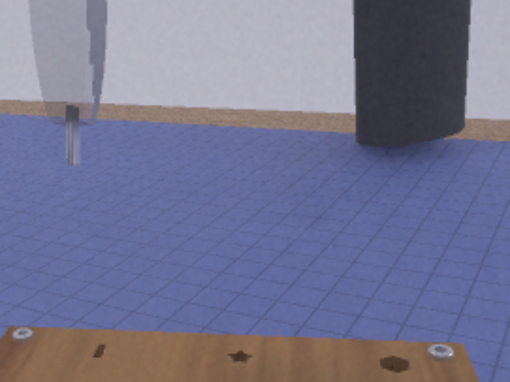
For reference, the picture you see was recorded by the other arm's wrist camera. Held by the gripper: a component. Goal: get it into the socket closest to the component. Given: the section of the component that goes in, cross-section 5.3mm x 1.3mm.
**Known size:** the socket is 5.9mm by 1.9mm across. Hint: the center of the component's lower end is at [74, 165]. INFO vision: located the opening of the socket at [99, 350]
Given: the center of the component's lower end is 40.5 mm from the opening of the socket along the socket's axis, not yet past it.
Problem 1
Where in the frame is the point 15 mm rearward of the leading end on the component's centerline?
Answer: [71, 79]

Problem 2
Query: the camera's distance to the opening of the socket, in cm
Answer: 14.4 cm

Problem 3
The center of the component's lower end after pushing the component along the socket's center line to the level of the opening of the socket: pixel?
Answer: [95, 347]

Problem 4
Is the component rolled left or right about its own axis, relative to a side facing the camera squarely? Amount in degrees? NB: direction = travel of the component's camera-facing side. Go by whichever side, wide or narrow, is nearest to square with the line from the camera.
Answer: Unclear from this view: probably between 44° left and 12° left. I'd look again from closer, or from another side.

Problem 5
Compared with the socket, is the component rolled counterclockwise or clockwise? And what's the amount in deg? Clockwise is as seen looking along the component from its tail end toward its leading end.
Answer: Can't tell exactly from this view: probably between 12° clockwise and 20° counterclockwise. I'd look again from closer, or from another side.

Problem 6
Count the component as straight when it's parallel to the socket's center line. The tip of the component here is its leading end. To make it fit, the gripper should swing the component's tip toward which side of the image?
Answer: Right

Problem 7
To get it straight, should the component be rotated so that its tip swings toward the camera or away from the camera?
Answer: Away from the camera

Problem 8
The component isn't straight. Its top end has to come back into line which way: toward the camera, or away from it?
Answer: toward
